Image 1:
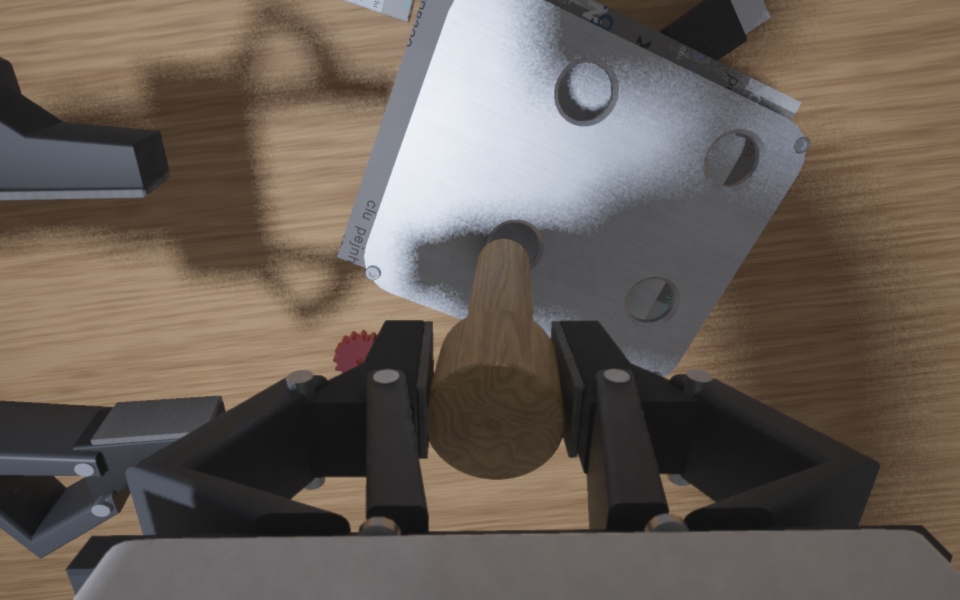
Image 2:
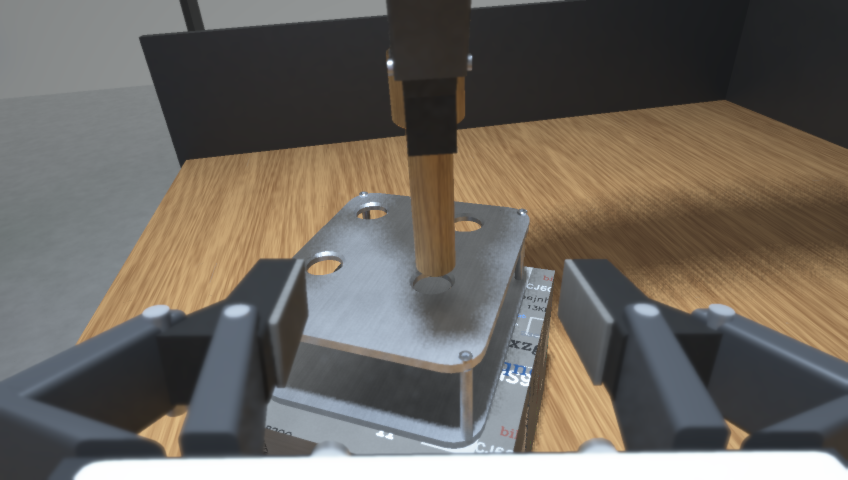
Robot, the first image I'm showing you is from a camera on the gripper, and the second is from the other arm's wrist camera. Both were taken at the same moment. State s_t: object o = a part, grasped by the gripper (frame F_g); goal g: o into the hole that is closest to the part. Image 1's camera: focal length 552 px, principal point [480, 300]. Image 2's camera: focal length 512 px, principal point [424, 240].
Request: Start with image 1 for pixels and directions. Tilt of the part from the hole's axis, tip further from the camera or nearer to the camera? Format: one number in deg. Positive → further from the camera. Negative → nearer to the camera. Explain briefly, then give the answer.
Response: Tip at [503, 261]
50 mm back along its center line: [499, 323]
If it were straight, that would be at [514, 324]
The difference has a component of 3.1 px nearer to the camera
At about 3.44 px/mm, that's 3.1 / 3.44 = 0.9 mm
Its back end leans asin(0.9 / 50) = 1° that way, so its tip points further from the camera
Final answer: 1
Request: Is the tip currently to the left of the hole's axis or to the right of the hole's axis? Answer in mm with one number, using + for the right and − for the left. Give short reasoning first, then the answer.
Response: Tip at [503, 261], hole at [514, 247]
Gap along the axis ≈ 10.3 mm
Pushed straight in, it lands at [502, 252]
Its miss has a component of 13.6 px to the left
Scale that way ≈ 2.77 px/mm
Offset = 13.6 / 2.77 = 4.9 mm
Final answer: -4.9
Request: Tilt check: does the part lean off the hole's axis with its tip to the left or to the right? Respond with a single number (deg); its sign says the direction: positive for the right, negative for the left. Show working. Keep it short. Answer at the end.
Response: Tip at [503, 261]
50 mm back along its center line: [499, 323]
If it were straight, that would be at [514, 324]
The difference has a component of 13.7 px to the left
At about 3.82 px/mm, that's 13.7 / 3.82 = 3.6 mm
Its back end leans asin(3.6 / 50) = 4° that way, so its tip points to the right
Final answer: 4
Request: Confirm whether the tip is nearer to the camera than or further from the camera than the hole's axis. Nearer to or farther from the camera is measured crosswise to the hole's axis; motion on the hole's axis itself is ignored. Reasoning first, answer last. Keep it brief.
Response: Image 1: tip at [503, 261], hole at [514, 247]
Image 2: tip at [435, 267], hole at [432, 280]
Let g be the gap along the axis, d the offset away from image 1's camera, and s the offset to the right in image 1
s ≈ -4.9 mm
In image 1 it looks 3.7 mm out along the axis: 0.31 g + 0.95 d + 0.04 s = 3.7
In image 2 it looks 5.7 mm out along the axis: 0.81 g + 0.14 d + 0.57 s = 5.7
Solving: g = 10.4 mm, d = 0.7 mm
Final answer: Further
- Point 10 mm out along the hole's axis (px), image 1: [517, 256]
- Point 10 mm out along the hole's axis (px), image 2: [431, 262]
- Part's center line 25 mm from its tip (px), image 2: [433, 220]
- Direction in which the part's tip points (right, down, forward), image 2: [0.05, 0.81, 0.58]
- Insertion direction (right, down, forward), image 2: [0.05, 0.85, 0.52]
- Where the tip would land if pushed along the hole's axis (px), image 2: [436, 286]
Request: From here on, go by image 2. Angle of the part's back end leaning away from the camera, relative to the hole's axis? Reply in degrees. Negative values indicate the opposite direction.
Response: -4
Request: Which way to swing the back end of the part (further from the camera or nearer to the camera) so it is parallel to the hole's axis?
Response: Further
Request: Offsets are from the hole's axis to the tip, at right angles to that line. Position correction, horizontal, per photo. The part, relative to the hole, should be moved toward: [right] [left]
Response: Left
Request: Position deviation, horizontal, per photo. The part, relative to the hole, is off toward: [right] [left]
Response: Right
